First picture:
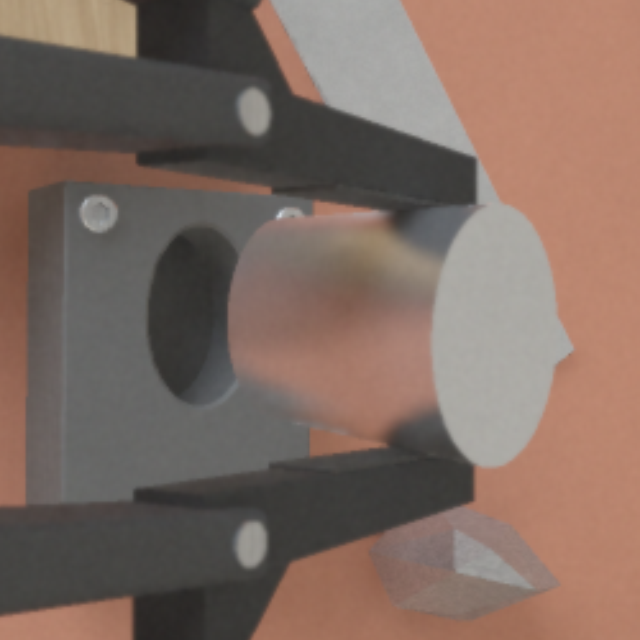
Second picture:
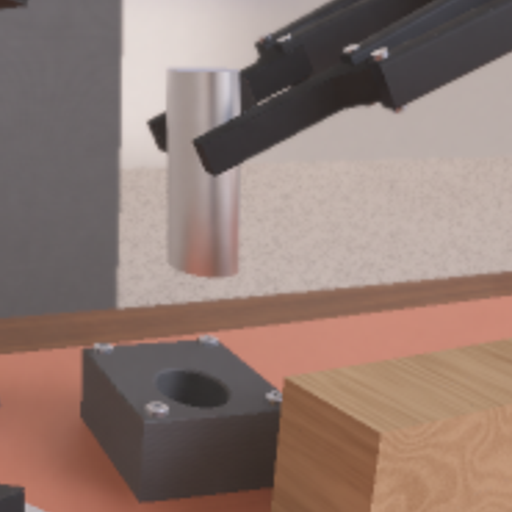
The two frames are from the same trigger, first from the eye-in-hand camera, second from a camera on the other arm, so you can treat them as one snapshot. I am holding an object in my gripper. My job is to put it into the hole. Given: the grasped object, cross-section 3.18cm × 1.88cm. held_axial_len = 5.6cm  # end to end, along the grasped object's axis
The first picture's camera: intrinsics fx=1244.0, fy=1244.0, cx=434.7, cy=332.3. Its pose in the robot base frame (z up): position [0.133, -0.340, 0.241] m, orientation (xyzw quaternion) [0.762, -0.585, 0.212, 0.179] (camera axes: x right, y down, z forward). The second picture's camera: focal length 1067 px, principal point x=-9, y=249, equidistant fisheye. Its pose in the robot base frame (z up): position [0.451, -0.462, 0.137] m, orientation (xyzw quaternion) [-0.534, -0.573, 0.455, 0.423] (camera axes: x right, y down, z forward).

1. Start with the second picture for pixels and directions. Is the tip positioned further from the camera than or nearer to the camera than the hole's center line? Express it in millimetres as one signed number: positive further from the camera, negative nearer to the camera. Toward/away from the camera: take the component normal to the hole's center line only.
+1

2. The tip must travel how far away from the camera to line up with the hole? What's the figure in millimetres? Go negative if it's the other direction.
-1

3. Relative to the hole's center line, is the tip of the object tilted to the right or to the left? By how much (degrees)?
Right, 2°

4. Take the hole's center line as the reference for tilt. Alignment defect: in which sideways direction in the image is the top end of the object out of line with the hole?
Left
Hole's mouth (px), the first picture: x=202, y=316
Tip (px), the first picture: x=282, y=318
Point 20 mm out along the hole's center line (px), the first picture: x=246, y=317
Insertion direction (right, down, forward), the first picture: [-0.53, -0.02, 0.85]
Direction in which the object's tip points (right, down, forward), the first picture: [-0.56, -0.05, 0.83]
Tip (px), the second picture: x=203, y=265
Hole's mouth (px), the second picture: x=191, y=386
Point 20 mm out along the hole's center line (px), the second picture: x=195, y=322
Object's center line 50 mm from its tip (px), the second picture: x=202, y=91
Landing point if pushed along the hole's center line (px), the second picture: x=196, y=386
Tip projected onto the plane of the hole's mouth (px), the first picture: x=194, y=315
